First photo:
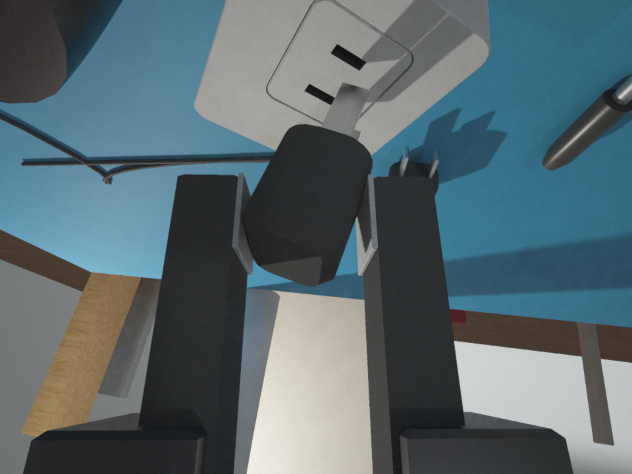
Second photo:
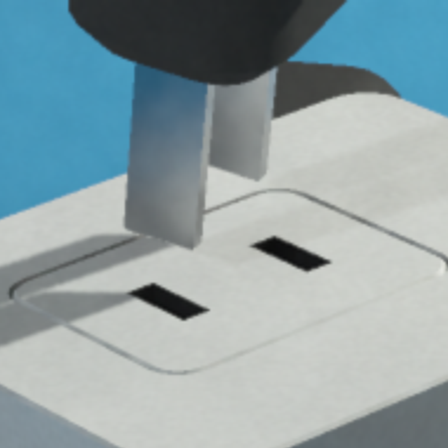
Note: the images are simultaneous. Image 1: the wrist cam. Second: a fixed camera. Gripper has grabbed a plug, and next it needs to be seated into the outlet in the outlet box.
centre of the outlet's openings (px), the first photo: (333, 77)
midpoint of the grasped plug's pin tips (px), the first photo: (352, 109)
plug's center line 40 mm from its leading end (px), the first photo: (289, 251)
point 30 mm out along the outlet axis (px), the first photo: (312, 187)
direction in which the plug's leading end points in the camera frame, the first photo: [0.34, -0.83, 0.45]
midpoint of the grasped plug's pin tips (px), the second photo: (195, 203)
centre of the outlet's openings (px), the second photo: (230, 277)
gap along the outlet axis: 3.4 mm
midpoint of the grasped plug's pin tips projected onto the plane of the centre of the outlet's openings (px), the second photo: (198, 242)
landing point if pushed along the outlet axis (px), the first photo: (354, 99)
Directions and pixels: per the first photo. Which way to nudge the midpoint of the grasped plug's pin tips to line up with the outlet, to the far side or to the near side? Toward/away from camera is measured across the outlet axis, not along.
near side
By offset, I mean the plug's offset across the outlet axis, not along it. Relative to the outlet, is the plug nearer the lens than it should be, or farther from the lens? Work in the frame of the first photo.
Farther
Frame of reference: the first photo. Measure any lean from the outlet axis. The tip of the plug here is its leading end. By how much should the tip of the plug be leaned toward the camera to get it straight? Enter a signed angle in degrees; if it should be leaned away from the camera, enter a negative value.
3.1°
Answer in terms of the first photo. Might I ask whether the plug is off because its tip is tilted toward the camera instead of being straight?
No
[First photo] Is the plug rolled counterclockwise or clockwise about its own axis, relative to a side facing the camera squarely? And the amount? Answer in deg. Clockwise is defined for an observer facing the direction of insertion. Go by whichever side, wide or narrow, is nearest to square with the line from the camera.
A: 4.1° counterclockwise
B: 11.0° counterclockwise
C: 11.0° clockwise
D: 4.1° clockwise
B
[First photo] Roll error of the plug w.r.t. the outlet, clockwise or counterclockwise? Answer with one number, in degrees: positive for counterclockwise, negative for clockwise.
+26.6
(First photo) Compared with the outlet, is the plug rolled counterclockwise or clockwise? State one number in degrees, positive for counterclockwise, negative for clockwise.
+26.6
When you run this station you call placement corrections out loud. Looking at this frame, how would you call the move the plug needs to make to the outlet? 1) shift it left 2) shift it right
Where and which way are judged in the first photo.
1
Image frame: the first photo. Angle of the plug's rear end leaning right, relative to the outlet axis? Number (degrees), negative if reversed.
-11.0
